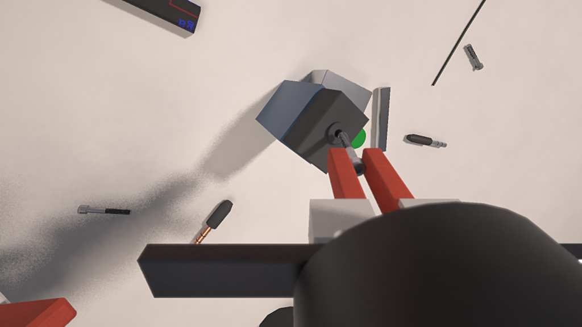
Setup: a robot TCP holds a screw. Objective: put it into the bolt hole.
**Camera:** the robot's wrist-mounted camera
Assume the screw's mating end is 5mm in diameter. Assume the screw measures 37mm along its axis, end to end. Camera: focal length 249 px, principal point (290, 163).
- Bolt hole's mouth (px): (338, 133)
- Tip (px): (342, 135)
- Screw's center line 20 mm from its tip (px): (349, 152)
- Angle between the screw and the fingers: 0.0°
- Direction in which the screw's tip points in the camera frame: [0.00, -0.50, 0.87]
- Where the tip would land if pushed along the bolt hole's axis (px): (337, 133)
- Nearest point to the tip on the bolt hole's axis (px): (343, 136)

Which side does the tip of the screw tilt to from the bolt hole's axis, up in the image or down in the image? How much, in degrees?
Up, 16.6°

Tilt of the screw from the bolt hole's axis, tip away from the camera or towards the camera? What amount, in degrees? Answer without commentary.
Away, 12.8°

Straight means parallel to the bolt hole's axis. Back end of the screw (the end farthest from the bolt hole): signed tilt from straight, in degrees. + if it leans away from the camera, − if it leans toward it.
-12.8°
